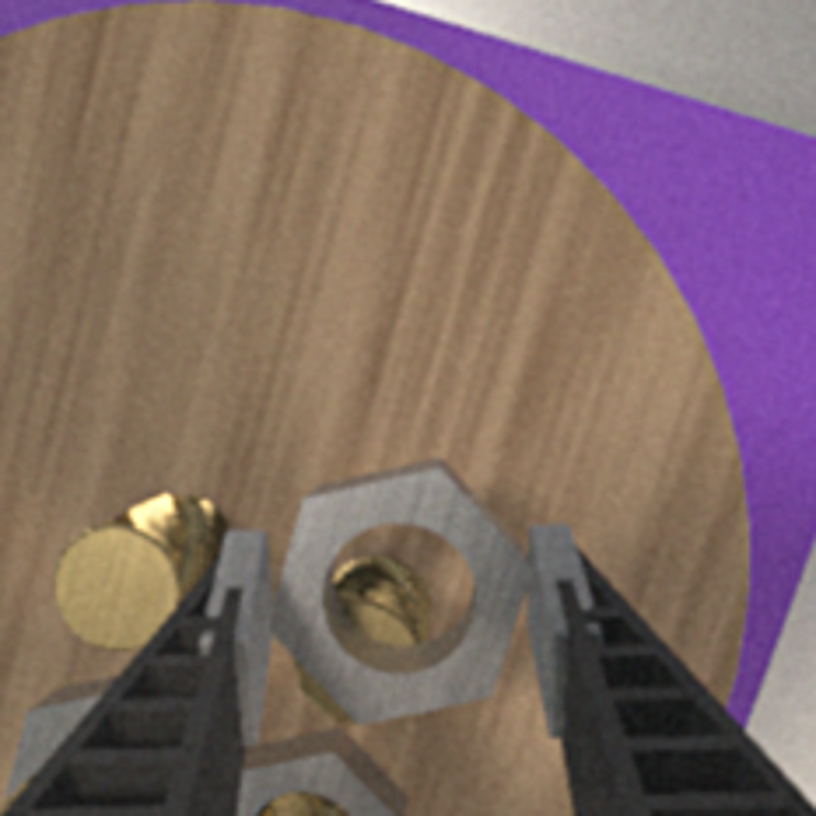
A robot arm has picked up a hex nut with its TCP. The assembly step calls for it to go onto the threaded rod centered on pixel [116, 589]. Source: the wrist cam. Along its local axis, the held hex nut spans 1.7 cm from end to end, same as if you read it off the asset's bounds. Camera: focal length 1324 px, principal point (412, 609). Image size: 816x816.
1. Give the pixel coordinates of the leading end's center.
(403, 577)
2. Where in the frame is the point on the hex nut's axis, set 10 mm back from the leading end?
(401, 589)
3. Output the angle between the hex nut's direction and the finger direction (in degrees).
17.8
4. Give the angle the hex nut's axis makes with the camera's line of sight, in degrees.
10.3
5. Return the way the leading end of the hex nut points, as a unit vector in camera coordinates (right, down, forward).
[0.03, -0.20, 0.98]
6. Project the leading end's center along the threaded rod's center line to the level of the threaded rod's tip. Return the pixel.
(403, 576)
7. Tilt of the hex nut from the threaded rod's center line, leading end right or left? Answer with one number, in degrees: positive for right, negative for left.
-0.5
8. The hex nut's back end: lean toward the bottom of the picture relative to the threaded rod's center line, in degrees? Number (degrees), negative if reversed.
1.0
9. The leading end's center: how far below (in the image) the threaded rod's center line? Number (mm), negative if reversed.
-2
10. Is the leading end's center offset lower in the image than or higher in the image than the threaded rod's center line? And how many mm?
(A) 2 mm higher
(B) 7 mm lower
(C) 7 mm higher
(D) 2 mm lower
A
